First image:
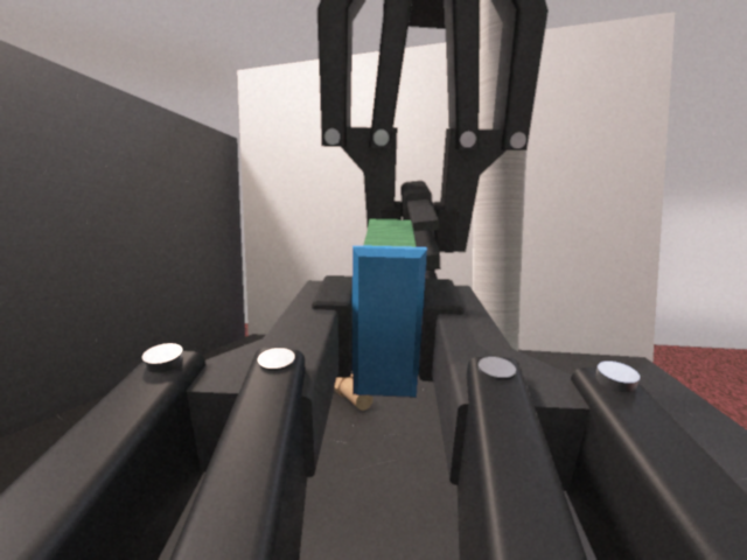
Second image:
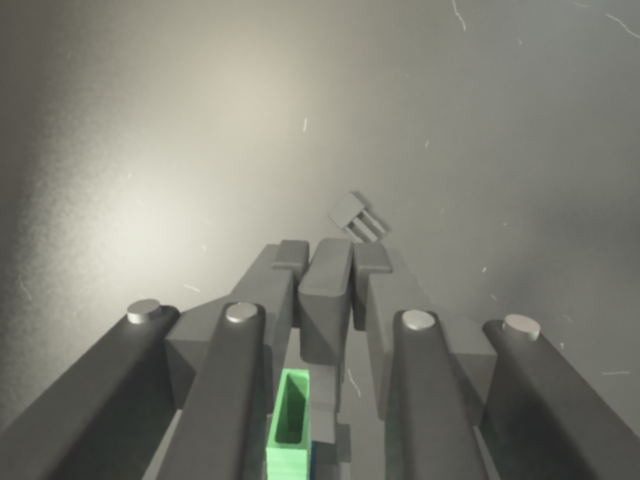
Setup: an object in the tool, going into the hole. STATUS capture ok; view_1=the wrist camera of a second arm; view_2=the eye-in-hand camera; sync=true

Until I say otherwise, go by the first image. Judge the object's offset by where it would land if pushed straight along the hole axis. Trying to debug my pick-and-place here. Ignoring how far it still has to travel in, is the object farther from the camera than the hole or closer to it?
Closer
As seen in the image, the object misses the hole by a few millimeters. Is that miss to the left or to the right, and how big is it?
To the right, 10.7 mm
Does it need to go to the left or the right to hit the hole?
left
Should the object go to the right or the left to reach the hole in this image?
The left
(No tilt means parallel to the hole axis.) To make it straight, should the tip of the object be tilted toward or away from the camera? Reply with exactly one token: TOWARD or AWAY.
TOWARD
